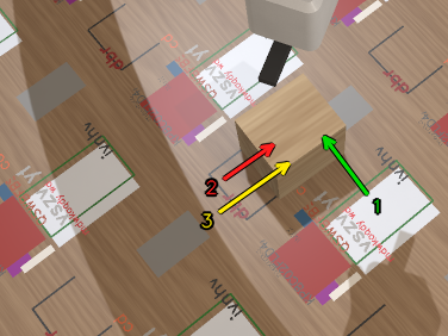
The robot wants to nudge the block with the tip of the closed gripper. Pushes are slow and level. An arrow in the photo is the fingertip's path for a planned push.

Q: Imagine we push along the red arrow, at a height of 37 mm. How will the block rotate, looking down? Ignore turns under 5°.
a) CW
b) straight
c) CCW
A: b

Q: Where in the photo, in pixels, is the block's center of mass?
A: [291, 137]

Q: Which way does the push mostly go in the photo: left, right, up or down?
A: right
